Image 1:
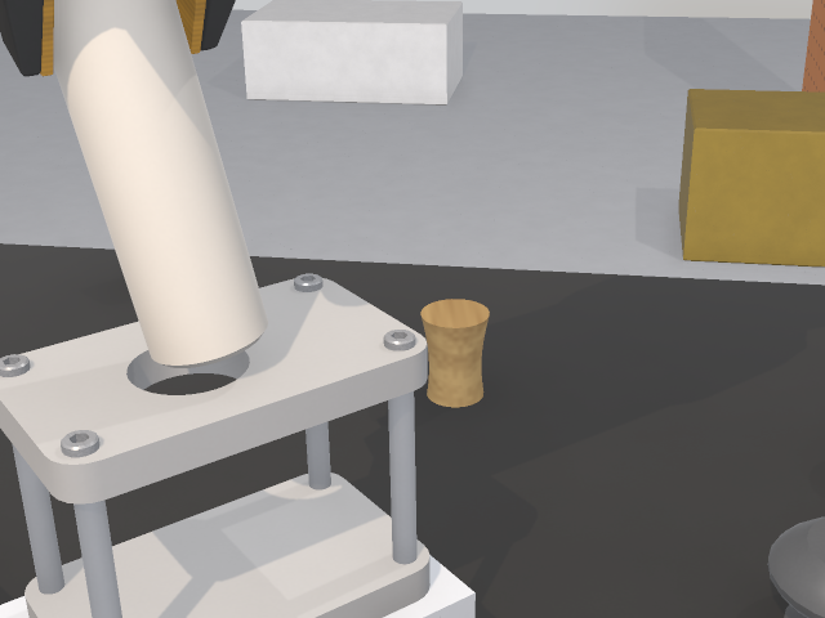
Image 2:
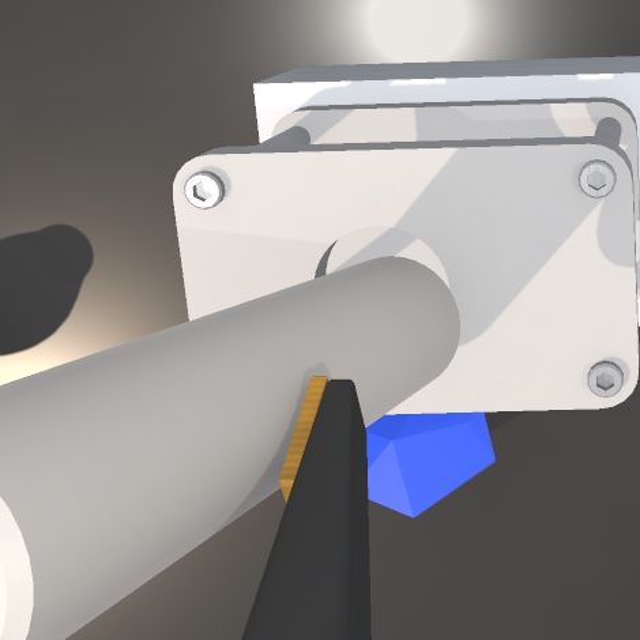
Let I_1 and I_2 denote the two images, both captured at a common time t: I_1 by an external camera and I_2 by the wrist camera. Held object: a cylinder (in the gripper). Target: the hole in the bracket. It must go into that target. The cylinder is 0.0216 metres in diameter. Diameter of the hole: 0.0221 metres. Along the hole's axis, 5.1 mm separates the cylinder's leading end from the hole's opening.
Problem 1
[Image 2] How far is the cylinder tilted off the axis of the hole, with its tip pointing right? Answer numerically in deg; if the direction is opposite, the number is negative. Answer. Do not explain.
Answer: 8

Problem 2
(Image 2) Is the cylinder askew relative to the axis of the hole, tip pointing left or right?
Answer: Right

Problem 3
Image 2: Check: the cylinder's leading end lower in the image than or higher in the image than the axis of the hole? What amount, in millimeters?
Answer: Lower, 3.5 mm

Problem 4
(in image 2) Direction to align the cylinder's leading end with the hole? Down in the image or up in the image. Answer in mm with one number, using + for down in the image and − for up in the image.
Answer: -3.5

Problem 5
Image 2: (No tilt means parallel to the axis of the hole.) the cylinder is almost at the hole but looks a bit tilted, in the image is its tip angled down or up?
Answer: its tip is angled down.

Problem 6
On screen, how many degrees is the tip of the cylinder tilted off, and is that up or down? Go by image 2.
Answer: 8°, down

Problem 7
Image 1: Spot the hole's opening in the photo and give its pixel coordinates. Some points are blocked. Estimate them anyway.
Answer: (188, 365)

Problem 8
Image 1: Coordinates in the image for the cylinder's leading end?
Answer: (211, 342)

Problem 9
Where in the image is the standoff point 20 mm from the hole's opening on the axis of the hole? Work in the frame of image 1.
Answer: (177, 264)

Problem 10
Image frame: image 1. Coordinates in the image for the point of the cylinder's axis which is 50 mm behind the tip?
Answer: (126, 70)

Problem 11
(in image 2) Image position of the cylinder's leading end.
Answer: (397, 322)

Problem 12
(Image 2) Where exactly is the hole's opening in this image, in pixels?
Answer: (381, 292)

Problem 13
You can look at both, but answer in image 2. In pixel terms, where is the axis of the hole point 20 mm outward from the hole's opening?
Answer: (350, 332)

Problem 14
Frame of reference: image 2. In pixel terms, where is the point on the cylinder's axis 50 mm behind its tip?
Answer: (240, 402)

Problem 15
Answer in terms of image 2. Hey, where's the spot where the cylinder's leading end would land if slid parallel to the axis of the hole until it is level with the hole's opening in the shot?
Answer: (403, 312)

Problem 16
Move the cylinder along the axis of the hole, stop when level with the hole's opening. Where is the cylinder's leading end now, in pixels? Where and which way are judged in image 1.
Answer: (213, 368)

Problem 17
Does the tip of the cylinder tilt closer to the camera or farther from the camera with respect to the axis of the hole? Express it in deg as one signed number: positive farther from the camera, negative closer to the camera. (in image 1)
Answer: -4

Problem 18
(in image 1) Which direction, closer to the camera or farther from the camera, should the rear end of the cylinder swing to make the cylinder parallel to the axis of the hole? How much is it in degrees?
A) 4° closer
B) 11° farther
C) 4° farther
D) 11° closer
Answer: A
